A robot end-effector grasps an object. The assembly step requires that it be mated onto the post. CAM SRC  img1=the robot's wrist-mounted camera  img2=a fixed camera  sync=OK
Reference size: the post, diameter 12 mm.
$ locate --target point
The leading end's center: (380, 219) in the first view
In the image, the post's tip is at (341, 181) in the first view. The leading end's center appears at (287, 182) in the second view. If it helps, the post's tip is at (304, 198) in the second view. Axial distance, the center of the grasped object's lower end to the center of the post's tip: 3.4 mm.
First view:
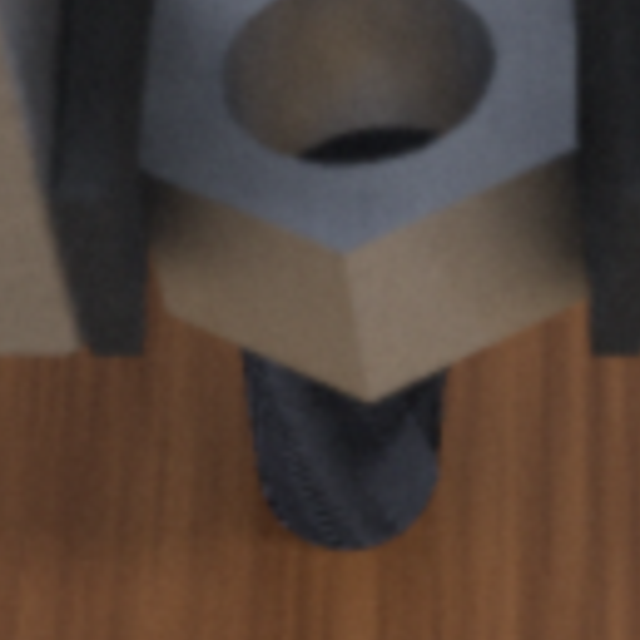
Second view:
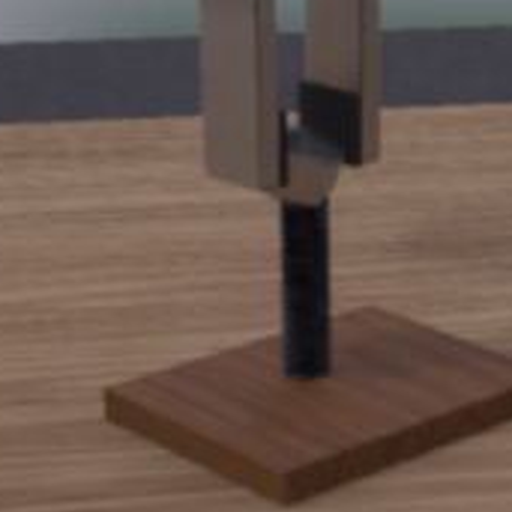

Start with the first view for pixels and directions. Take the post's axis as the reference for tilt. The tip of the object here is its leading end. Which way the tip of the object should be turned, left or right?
It should be turned to the left.
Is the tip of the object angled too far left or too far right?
Too far right
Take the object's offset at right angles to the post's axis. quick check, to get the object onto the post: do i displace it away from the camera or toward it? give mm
away from the camera, 4 mm
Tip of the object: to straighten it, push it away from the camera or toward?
Away
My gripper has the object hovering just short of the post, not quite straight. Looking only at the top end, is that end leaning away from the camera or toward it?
Away from the camera.
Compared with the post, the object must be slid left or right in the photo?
Left
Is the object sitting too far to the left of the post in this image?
No
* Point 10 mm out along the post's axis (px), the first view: (339, 88)
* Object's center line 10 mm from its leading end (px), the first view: (357, 68)
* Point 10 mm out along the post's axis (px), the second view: (303, 156)
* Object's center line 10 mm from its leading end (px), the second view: (299, 144)
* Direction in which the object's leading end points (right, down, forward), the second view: [-0.31, 0.87, 0.38]
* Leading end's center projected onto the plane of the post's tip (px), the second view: (287, 196)
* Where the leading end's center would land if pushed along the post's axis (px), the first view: (380, 248)
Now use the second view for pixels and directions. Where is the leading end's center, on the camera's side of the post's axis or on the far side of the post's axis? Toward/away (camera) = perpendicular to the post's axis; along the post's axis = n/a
Far side
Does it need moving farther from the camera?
No.
